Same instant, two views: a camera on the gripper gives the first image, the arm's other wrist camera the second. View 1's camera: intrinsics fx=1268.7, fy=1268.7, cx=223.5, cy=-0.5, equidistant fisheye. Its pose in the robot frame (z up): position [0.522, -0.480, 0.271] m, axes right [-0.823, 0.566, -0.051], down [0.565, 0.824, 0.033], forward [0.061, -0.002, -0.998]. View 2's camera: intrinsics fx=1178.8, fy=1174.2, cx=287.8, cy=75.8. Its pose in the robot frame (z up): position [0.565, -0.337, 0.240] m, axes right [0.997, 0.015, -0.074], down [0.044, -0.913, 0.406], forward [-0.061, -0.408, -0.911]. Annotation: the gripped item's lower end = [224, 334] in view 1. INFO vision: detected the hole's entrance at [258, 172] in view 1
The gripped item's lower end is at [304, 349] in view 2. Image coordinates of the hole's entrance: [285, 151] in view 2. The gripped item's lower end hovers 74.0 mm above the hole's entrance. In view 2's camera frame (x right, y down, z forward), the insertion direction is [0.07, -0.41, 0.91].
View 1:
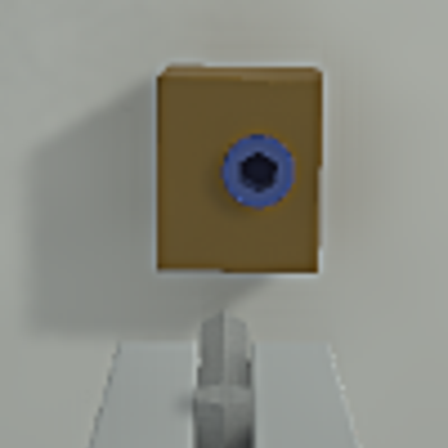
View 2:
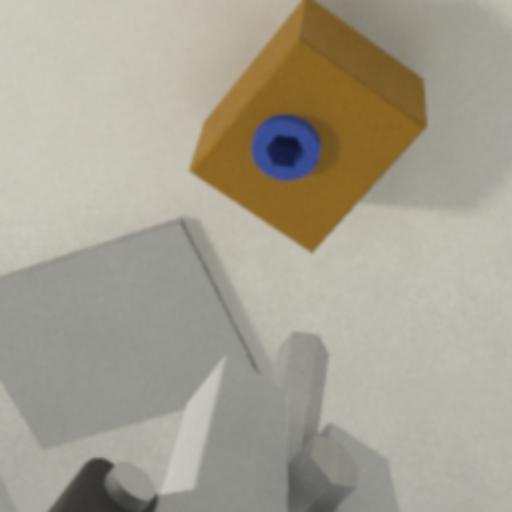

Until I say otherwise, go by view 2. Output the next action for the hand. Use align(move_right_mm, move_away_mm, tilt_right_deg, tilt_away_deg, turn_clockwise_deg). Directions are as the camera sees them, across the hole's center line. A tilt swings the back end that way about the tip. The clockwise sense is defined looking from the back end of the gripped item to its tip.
align(-7.6, 7.7, 3, 1, 1)

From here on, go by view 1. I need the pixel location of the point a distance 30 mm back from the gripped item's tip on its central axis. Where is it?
[224, 409]

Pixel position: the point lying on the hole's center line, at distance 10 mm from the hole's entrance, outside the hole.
[256, 181]

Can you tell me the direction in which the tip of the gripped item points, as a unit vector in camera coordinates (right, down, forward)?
[0.00, -0.03, 1.00]

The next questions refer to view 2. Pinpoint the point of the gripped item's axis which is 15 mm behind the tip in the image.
[292, 415]

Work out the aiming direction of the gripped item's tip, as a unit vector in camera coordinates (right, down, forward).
[0.11, -0.38, 0.92]

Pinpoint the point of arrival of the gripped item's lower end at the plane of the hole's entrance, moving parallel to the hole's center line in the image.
[326, 123]

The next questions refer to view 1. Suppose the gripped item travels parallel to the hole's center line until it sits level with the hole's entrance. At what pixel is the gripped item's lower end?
[243, 224]

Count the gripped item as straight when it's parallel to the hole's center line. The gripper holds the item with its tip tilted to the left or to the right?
The tip is tilted to the left.

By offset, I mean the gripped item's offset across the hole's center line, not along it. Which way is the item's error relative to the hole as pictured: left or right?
Left
